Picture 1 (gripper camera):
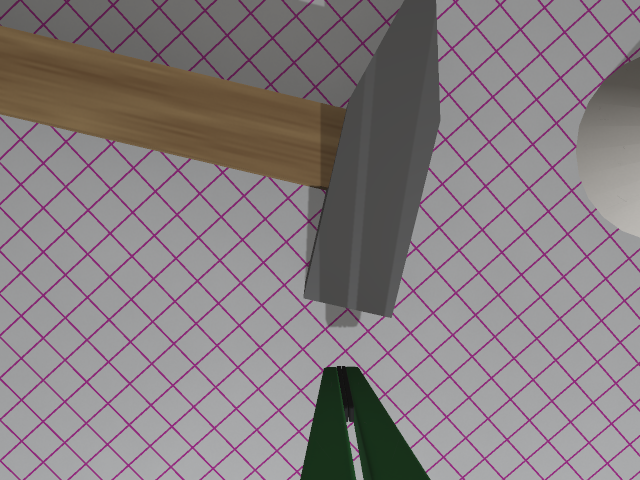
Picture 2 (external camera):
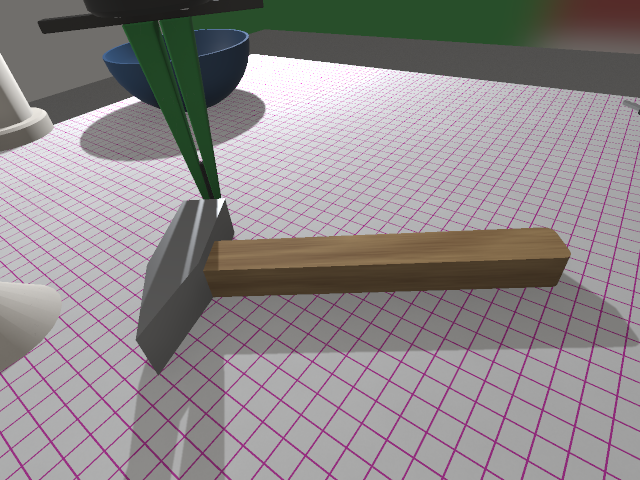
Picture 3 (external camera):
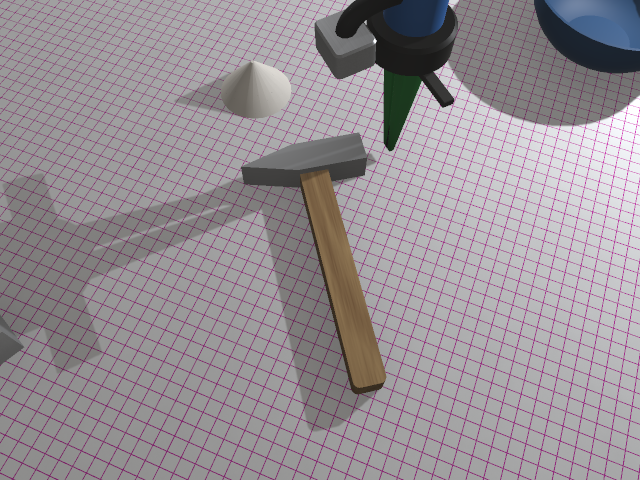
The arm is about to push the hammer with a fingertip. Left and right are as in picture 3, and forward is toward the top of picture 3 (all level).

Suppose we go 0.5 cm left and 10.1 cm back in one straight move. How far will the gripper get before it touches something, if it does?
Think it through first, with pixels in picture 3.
Path of the gripper's tip: (388, 146) to (388, 241)
Height above the table: 1.0 cm to 1.0 cm
Nothing is in the way.
Answer: All the way
